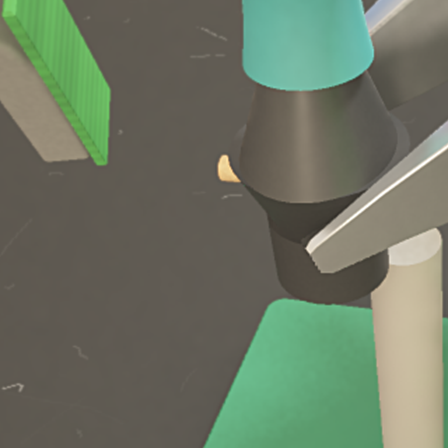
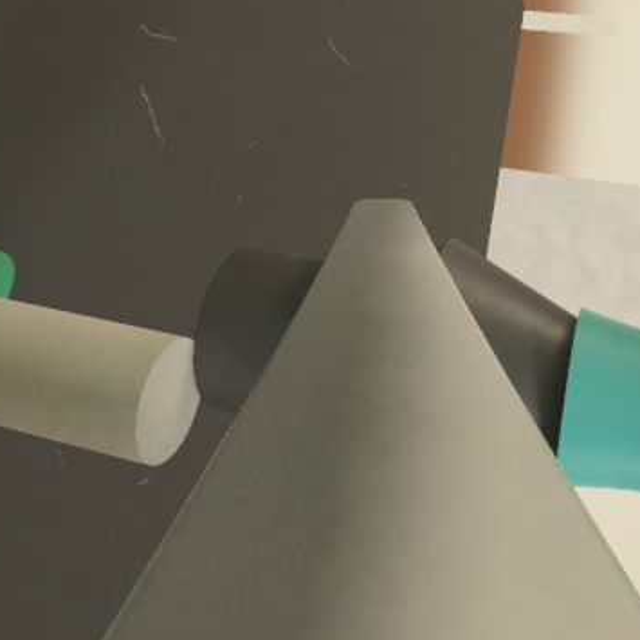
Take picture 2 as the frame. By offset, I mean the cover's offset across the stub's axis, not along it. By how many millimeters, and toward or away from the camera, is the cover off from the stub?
11.4 mm away from the camera.
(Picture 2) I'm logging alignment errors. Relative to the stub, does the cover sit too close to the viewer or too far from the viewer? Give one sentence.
It sits too far from the viewer.
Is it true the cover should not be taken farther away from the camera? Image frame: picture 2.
Yes
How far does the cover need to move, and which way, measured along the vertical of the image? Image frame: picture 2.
10.3 mm toward the bottom
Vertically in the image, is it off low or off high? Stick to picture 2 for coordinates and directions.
High
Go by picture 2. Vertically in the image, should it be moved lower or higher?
Lower
